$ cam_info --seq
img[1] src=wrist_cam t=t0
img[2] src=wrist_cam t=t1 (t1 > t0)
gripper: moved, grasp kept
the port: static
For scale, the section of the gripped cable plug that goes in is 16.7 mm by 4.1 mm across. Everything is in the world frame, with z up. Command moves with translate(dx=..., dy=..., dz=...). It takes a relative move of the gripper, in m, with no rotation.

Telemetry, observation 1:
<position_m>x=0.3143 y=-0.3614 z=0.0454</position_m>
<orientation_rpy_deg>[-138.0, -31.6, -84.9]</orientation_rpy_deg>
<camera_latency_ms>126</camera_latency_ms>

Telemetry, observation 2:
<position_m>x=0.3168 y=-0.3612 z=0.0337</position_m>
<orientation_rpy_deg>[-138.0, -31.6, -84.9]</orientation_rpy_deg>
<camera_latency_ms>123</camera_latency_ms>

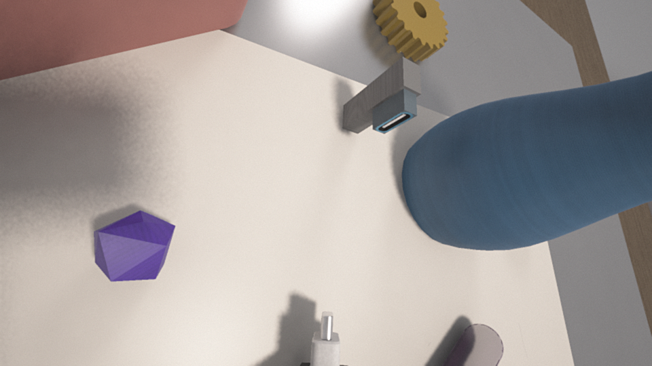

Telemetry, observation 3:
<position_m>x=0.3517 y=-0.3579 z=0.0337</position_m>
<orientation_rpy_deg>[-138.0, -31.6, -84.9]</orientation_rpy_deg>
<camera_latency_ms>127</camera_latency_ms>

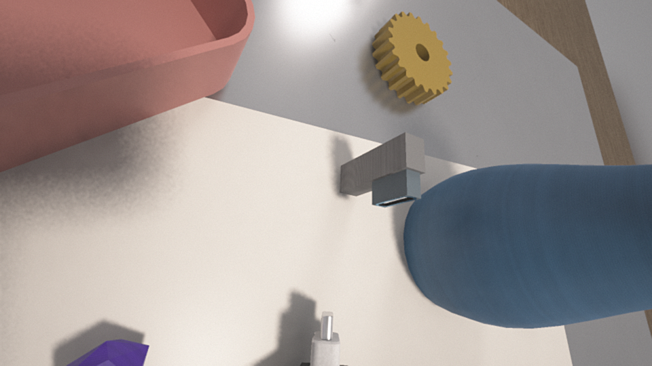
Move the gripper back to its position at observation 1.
translate(dx=-0.0374, dy=-0.0035, dz=0.0117)
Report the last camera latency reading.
127 ms
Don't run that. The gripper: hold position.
translate(dx=0.0000, dy=0.0000, dz=0.0000)
